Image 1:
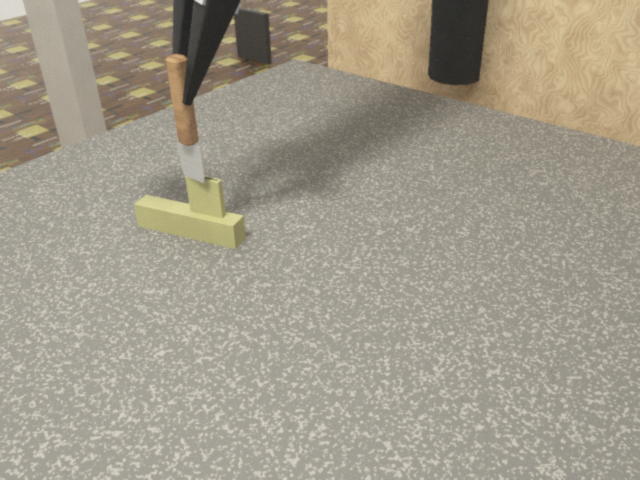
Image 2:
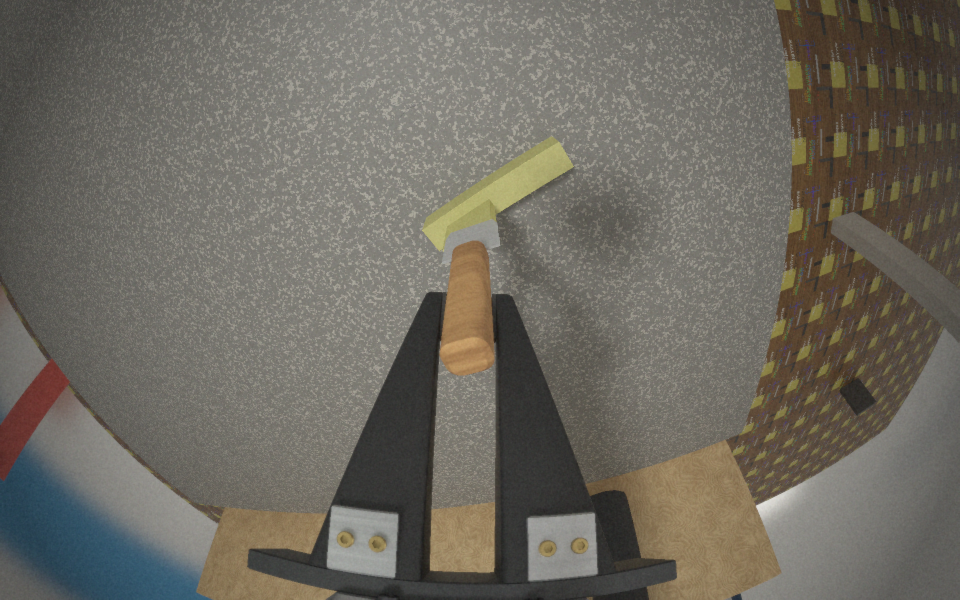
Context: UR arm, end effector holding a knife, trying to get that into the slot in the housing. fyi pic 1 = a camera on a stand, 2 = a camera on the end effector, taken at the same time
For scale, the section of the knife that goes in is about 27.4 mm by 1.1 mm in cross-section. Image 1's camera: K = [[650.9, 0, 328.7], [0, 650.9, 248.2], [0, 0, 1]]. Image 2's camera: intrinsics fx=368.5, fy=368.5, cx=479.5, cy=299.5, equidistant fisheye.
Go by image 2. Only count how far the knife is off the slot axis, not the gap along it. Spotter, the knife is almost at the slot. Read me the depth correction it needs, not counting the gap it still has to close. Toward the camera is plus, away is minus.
-7.6 mm
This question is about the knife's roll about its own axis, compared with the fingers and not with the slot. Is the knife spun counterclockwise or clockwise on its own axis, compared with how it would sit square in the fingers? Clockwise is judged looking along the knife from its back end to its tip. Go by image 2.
Counterclockwise
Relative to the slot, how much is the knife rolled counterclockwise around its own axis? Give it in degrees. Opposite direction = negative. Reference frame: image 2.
-15
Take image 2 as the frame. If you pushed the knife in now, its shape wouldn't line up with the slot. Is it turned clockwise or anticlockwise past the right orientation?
It's turned clockwise past it.
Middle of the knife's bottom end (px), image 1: (194, 179)
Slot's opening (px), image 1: (203, 177)
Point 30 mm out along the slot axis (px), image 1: (198, 144)
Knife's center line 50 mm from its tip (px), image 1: (185, 122)
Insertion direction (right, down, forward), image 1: [0.01, 0.83, 0.56]
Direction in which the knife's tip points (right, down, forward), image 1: [0.01, 0.83, 0.56]
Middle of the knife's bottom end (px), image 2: (471, 226)
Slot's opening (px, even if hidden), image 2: (469, 239)
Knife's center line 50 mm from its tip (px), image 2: (470, 272)
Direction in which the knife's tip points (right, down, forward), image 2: [-0.01, -0.55, 0.83]
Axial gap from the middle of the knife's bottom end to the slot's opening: 0.2 mm
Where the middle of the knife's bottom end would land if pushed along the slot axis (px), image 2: (471, 226)
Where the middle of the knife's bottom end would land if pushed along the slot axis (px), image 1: (194, 179)
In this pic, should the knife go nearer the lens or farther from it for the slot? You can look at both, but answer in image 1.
Farther
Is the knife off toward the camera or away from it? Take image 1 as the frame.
toward
